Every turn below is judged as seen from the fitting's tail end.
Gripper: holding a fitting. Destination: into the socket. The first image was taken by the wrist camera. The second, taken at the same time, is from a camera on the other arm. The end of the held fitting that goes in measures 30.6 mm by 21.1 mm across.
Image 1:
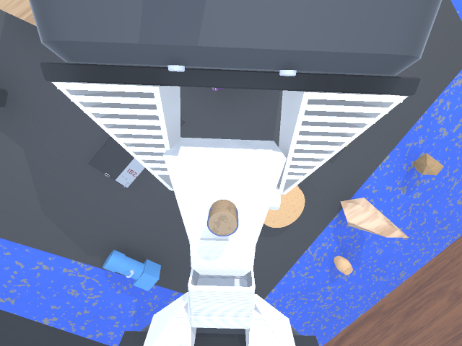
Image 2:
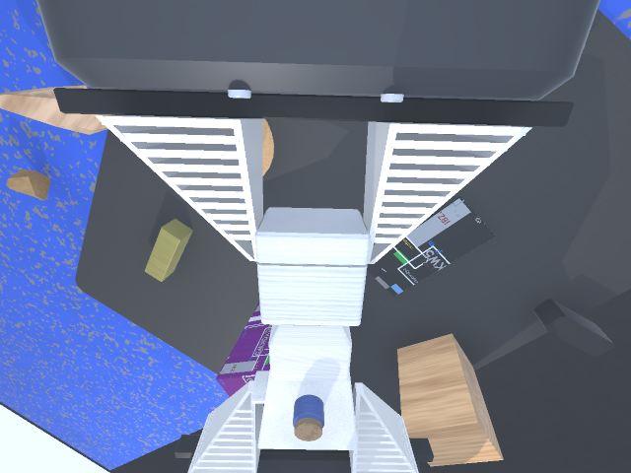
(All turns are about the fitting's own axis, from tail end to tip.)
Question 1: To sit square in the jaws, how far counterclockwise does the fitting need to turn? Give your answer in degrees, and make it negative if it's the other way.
0
